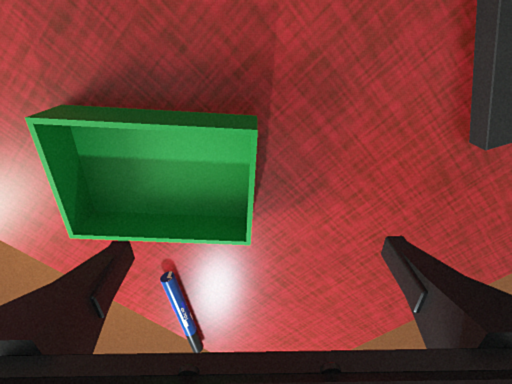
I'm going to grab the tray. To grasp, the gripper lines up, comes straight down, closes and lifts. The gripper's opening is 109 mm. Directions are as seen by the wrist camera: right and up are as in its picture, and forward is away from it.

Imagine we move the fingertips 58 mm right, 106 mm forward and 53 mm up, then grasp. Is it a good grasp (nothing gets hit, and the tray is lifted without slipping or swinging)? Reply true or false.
false

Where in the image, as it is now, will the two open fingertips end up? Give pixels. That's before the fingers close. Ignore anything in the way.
(260, 159) and (391, 156)

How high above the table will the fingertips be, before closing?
14 mm

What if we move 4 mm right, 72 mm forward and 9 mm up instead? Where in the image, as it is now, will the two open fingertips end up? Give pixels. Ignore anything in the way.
(184, 215) and (339, 212)

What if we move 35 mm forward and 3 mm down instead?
(161, 241) and (353, 238)
